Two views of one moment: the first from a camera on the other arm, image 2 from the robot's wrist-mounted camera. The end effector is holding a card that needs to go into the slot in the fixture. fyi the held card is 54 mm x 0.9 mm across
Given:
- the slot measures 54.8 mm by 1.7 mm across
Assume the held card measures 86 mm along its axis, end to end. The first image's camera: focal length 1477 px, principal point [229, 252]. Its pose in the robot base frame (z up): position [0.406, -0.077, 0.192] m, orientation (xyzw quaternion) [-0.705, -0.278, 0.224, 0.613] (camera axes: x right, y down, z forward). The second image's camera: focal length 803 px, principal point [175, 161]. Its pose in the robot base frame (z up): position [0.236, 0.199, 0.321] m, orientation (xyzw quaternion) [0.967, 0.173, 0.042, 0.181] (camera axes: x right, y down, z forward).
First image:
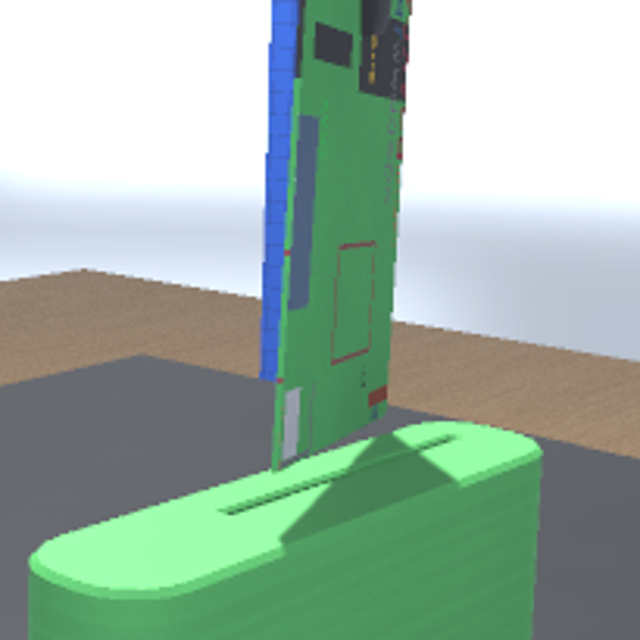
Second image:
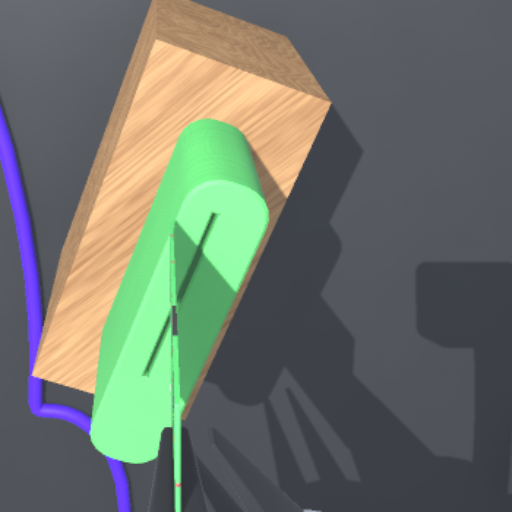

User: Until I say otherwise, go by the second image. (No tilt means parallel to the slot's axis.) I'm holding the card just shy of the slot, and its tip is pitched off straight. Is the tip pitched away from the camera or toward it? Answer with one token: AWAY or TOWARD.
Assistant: AWAY
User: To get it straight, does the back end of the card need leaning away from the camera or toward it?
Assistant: Away from the camera
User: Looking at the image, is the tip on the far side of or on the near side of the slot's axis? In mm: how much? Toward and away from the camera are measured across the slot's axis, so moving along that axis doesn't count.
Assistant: Far side, 1 mm
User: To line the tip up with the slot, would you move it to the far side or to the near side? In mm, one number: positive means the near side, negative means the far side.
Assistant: 1
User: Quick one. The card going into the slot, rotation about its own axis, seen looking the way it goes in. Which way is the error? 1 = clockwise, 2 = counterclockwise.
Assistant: 2
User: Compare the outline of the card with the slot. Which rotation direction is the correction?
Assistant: Clockwise
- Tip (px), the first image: [335, 440]
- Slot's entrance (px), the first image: [350, 470]
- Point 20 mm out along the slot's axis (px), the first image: [355, 336]
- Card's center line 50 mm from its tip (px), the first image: [356, 97]
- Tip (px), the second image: [171, 312]
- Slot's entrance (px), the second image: [179, 299]
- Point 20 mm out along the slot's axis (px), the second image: [181, 341]
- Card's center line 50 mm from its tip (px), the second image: [174, 420]
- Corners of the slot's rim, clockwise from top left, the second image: [212, 215], [218, 217], [149, 376], [143, 375]
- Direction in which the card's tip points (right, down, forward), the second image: [-0.02, -0.28, 0.96]
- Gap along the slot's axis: 4 mm
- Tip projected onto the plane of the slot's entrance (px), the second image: [171, 303]
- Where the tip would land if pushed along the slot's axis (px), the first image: [334, 470]
